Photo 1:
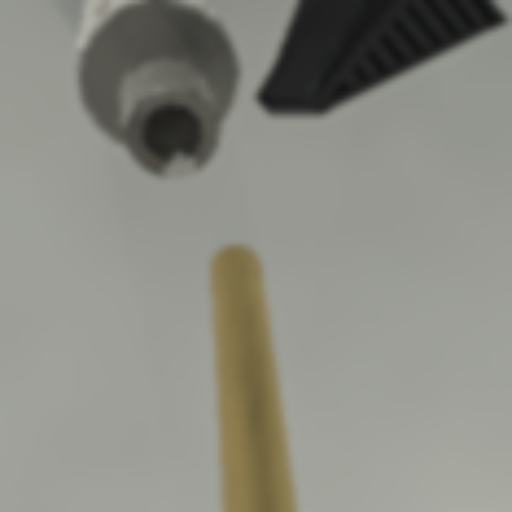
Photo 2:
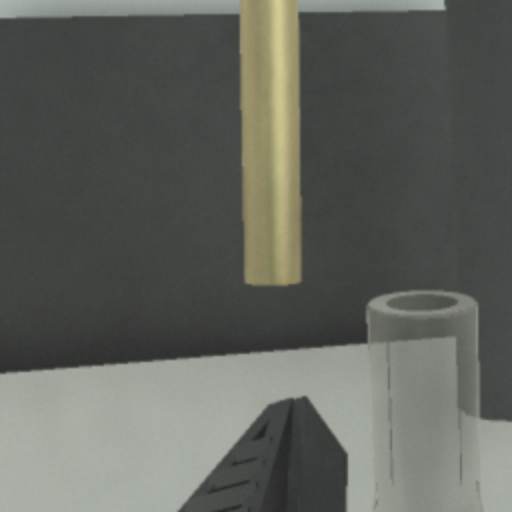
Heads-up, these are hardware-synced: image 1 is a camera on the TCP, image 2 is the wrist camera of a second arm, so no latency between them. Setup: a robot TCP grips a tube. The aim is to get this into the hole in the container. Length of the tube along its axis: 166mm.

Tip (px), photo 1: (235, 268)
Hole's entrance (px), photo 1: (172, 133)
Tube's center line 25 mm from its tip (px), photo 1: (241, 320)
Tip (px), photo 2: (273, 281)
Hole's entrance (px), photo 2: (421, 302)
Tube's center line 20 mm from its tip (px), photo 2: (271, 166)
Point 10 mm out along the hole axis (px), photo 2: (420, 239)
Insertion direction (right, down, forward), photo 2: [0.04, 0.99, 0.16]
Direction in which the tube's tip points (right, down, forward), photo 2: [0.00, 1.00, 0.09]
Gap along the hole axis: 0.0012 m
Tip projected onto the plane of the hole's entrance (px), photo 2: (273, 287)
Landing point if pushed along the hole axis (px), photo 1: (235, 266)
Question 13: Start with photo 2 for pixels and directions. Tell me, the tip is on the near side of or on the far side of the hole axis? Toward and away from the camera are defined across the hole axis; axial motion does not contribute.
Far side
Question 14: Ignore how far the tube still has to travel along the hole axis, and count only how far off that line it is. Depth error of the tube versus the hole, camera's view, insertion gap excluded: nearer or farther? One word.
farther
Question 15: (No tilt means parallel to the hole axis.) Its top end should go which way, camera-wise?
Toward the camera.
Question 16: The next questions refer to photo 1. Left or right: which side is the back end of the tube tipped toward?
Left
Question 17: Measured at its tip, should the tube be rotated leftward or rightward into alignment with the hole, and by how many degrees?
Leftward, 4°
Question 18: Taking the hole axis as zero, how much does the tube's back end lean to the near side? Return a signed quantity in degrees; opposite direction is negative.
-1
